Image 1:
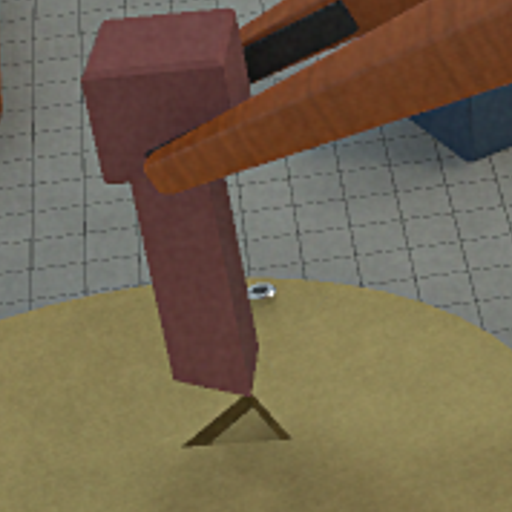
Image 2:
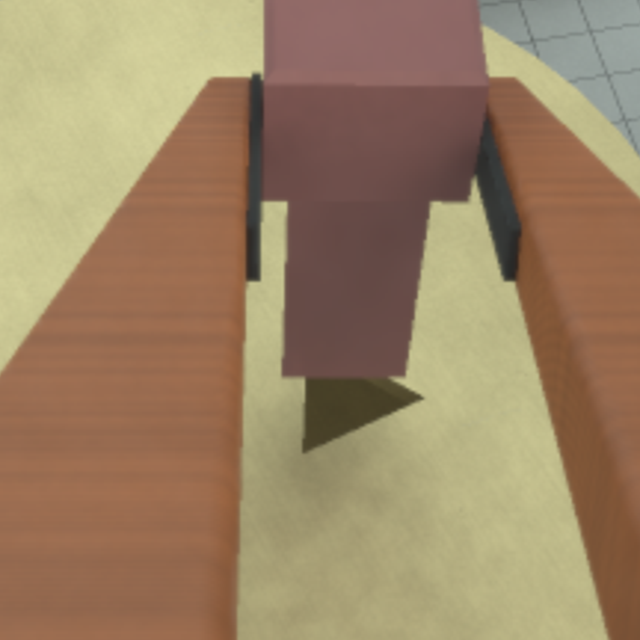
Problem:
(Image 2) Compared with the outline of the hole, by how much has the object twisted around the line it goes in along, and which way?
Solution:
Clockwise, 27°.

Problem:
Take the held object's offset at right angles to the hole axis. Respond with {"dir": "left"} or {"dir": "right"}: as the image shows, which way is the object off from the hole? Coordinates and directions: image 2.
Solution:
{"dir": "left"}
